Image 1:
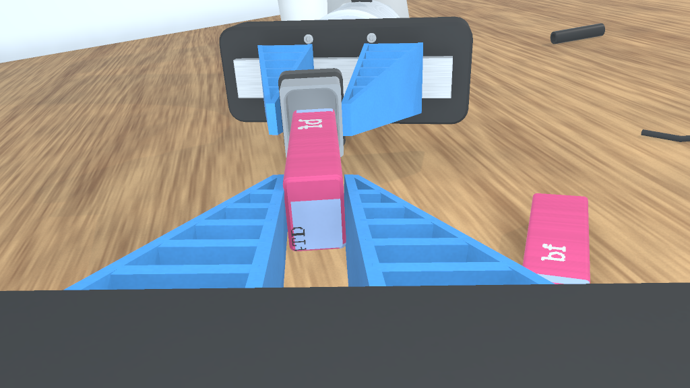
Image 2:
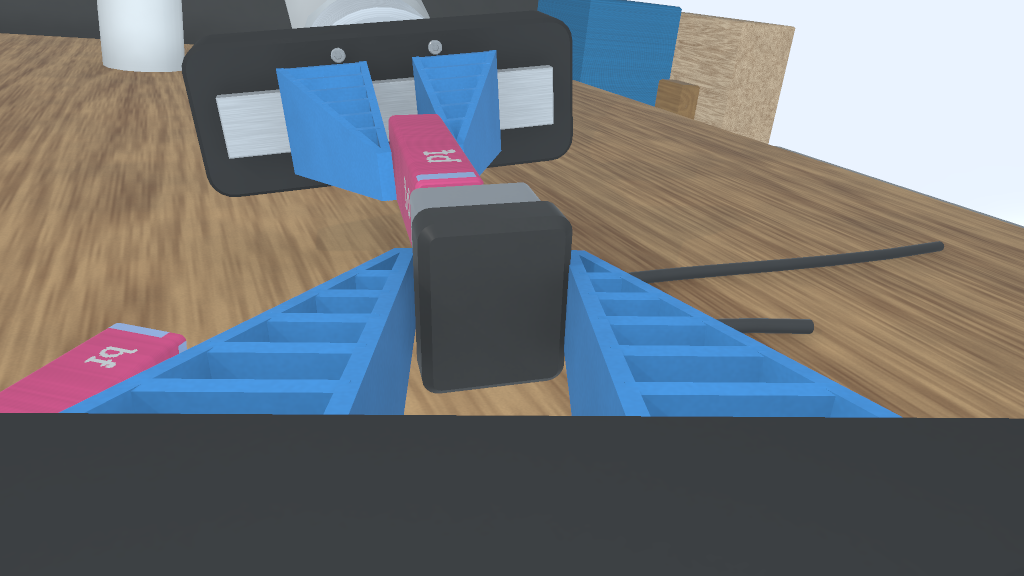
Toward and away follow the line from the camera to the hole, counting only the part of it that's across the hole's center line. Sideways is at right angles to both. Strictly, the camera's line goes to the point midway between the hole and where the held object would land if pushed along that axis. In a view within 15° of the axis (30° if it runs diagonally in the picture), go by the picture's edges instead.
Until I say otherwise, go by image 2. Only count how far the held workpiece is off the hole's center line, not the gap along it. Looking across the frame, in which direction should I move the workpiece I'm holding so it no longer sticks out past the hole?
To the right.

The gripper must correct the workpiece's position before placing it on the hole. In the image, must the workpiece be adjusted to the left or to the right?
To the right
